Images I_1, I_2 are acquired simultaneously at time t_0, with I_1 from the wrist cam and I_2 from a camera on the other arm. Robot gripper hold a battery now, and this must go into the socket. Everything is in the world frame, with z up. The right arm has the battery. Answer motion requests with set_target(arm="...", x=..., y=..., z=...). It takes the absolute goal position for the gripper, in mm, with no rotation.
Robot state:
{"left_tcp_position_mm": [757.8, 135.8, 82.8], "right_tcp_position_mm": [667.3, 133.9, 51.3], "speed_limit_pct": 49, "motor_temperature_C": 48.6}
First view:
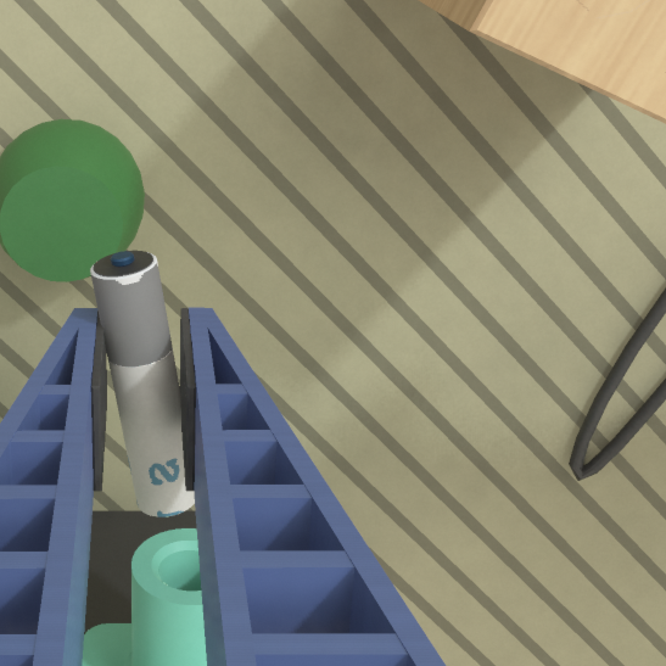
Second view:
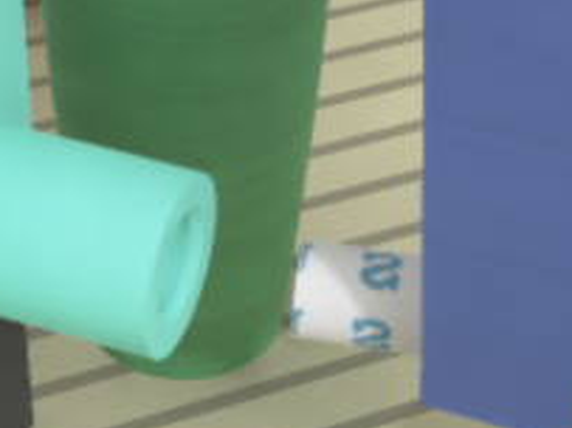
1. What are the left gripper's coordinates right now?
[757.8, 135.8, 82.8]

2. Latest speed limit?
49%
